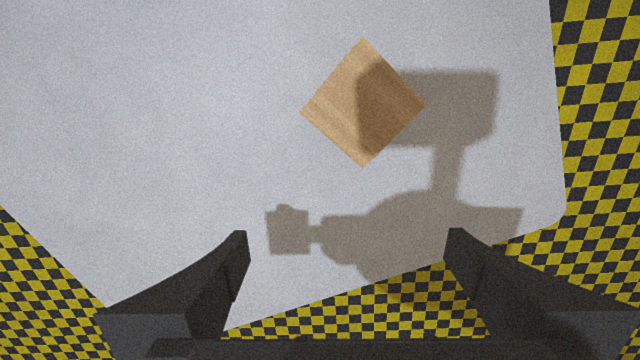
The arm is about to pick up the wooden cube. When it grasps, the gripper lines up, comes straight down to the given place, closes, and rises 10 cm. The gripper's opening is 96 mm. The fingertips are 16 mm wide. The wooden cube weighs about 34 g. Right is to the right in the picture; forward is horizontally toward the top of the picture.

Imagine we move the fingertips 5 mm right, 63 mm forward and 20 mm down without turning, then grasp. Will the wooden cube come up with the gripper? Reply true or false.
true

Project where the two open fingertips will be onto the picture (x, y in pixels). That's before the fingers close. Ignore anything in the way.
(256, 108) and (462, 104)

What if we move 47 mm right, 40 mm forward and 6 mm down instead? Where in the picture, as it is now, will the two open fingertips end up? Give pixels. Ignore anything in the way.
(346, 165) and (562, 161)

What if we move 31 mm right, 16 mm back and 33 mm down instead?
(313, 235) and (465, 233)

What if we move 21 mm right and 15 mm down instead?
(294, 229) and (472, 227)

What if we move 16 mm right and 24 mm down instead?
(287, 220) and (453, 218)

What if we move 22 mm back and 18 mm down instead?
(261, 257) and (423, 256)

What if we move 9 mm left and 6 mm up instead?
(226, 253) and (430, 250)

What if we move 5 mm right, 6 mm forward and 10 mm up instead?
(253, 249) and (470, 246)
